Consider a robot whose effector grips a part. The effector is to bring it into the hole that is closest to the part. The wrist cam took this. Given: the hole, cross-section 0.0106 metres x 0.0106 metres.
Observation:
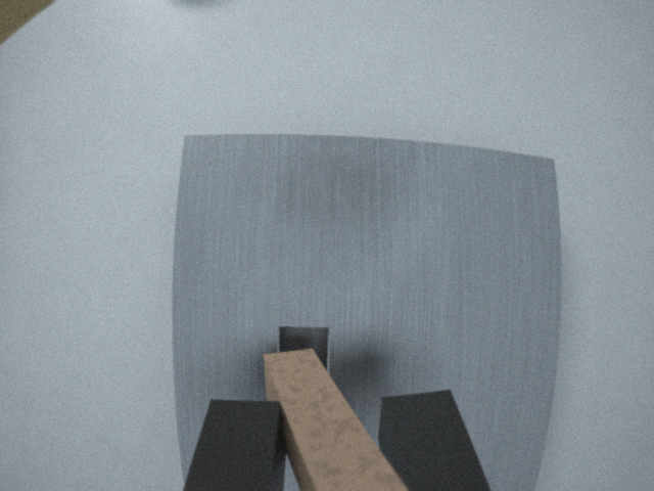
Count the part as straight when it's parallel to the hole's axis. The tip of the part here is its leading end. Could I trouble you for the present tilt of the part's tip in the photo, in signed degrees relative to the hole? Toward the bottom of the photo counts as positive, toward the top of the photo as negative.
-17°
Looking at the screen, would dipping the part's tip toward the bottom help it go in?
Yes
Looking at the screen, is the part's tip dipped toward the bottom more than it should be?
No
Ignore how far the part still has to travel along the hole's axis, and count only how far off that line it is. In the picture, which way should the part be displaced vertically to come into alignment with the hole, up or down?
Up
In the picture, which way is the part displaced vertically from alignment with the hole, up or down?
Down
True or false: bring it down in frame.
False
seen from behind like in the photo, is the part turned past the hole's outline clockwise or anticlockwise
anticlockwise
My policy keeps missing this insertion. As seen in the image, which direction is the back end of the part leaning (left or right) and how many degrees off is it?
Right, 16 degrees
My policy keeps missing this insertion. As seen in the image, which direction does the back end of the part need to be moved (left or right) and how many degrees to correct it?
Left, 16 degrees
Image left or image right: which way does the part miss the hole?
Image left
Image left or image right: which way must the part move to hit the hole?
Image right
